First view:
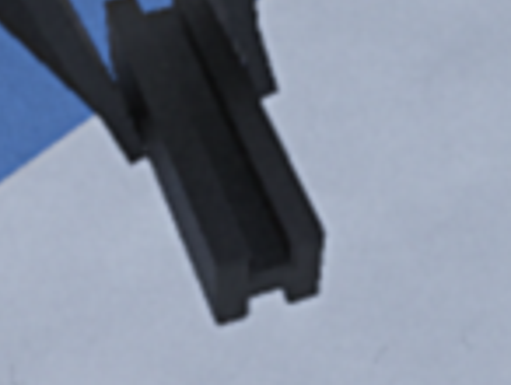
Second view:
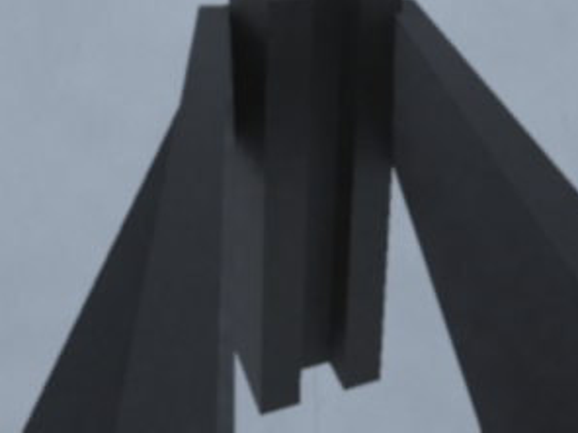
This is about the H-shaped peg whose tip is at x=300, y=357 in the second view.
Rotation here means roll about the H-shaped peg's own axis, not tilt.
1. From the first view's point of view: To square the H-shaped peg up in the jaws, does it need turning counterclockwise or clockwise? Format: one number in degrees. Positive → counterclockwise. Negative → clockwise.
15
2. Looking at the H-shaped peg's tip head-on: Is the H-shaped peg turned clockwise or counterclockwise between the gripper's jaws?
clockwise
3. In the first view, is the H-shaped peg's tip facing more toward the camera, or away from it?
toward
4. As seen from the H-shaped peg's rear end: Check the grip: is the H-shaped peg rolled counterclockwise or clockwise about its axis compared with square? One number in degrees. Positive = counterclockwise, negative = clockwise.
15
